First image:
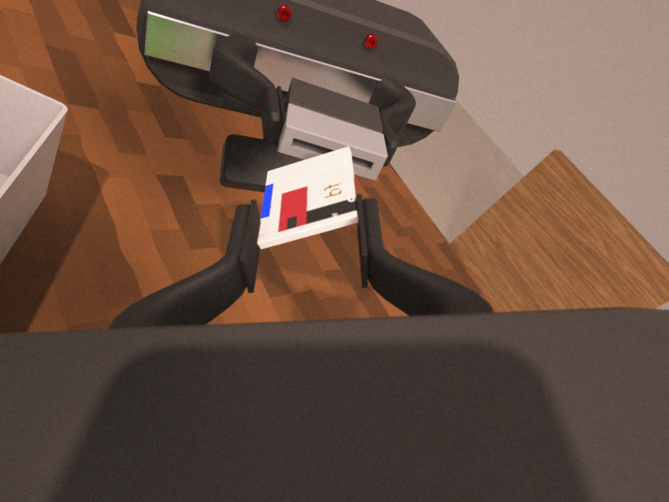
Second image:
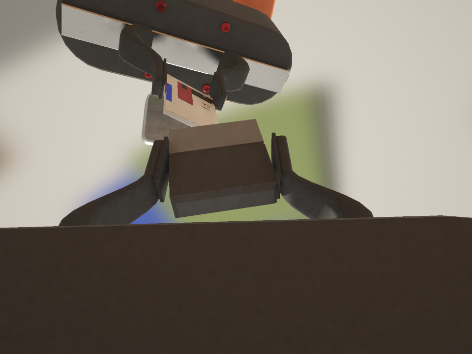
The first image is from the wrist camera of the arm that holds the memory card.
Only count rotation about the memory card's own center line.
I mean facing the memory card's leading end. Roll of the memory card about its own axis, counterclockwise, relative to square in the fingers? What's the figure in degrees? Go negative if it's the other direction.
-15

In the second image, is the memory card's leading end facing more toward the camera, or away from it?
Toward

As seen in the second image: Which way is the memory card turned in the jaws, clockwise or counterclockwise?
Clockwise
